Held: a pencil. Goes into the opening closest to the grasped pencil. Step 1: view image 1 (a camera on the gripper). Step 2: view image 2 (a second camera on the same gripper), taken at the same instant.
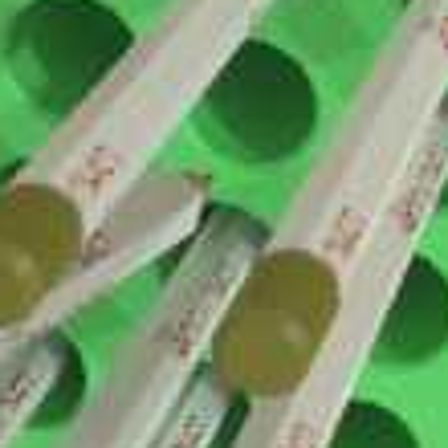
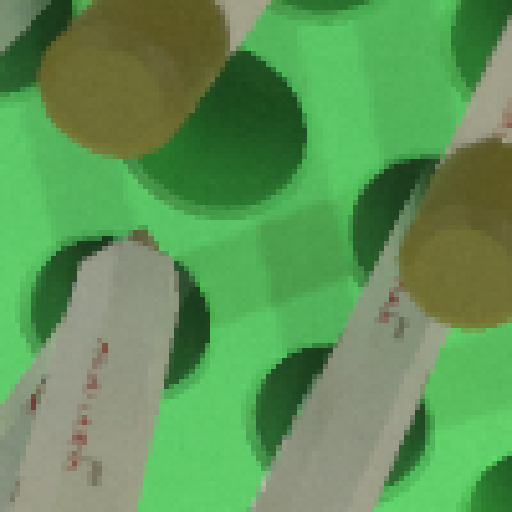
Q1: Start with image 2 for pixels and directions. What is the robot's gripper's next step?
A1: Swing the pencil's tail end 10° to the left, pivoting on its leading end. Then push it straight in.
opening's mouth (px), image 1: (248, 104)
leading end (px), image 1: (211, 176)
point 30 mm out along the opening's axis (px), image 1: (179, 201)
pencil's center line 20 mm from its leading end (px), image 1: (141, 219)
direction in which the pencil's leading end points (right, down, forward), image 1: [0.14, -0.24, 0.96]
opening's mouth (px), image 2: (213, 129)
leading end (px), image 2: (143, 231)
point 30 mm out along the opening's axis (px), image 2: (124, 255)
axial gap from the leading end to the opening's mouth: 21.9 mm
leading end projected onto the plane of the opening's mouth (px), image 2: (206, 141)
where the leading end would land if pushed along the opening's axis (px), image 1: (259, 107)
